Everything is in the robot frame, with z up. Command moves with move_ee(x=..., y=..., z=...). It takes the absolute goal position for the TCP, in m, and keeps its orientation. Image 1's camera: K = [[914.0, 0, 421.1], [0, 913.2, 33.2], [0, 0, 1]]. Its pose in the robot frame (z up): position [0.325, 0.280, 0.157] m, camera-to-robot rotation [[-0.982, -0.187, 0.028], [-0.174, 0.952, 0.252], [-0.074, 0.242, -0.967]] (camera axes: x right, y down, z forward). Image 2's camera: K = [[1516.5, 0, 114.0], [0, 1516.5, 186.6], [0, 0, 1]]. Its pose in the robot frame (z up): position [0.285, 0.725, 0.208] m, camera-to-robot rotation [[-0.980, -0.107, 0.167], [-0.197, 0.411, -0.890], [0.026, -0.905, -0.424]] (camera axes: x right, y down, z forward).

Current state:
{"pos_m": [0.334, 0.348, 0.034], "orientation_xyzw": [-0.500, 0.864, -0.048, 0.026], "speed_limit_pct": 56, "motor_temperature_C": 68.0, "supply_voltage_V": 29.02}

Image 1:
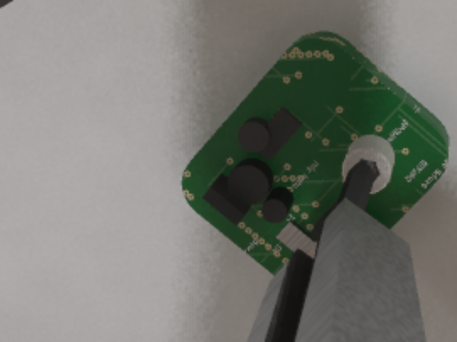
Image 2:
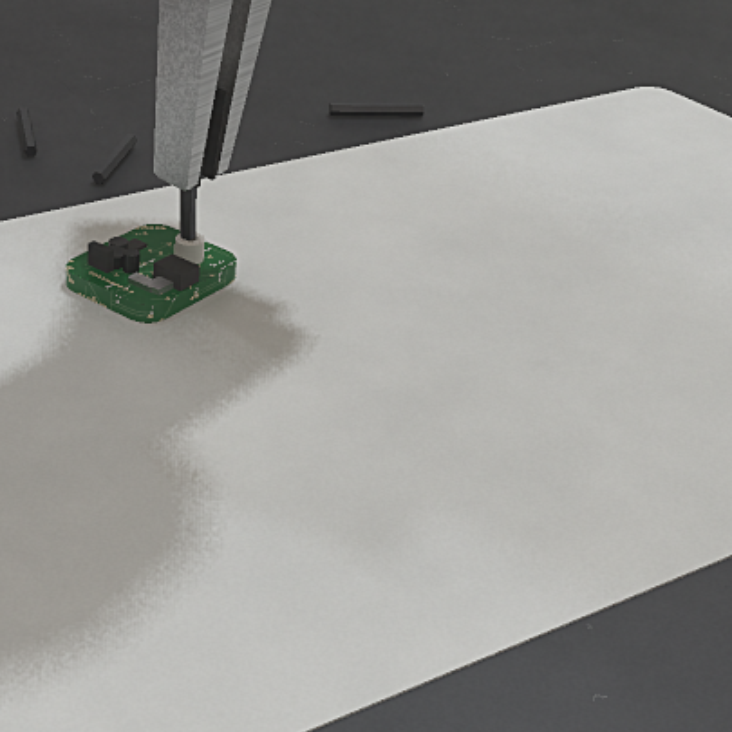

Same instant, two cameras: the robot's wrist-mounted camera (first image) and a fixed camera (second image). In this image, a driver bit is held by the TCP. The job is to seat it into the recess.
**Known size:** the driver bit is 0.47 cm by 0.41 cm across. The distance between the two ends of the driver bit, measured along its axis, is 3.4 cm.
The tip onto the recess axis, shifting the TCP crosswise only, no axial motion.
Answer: move_ee(x=0.333, y=0.348, z=0.034)

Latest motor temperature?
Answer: 68.0 C
